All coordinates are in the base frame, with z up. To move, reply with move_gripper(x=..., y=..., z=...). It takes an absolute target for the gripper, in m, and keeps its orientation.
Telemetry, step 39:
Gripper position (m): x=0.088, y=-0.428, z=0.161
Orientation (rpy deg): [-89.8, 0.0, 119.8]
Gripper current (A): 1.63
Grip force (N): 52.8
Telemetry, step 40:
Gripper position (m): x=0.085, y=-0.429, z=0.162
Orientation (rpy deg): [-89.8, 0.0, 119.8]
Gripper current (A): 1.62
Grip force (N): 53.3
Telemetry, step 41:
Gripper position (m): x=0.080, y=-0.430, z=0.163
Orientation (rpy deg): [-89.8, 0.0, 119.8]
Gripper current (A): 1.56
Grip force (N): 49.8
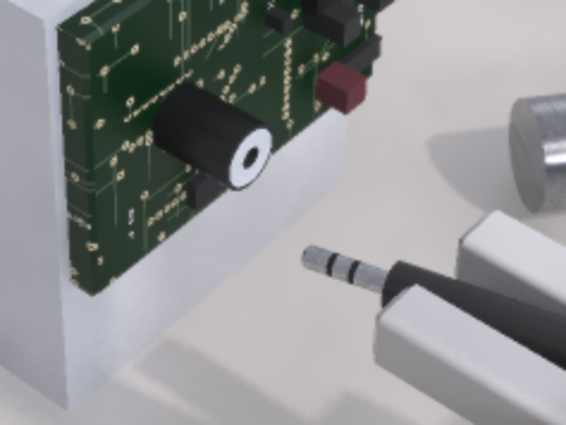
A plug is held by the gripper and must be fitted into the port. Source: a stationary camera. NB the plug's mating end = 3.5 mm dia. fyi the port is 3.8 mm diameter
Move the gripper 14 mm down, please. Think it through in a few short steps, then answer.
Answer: Now at x=0.080, y=-0.430, z=0.163
Move by x=0.000, y=0.000, z=-0.014
x: 0.080 + 0.000 = 0.080
y: -0.430 + 0.000 = -0.430
z: 0.163 - 0.014 = 0.149
Answer: move_gripper(x=0.080, y=-0.430, z=0.149)
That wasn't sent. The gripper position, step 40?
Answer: x=0.085, y=-0.429, z=0.162
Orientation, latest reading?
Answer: [-89.8, 0.0, 119.8]
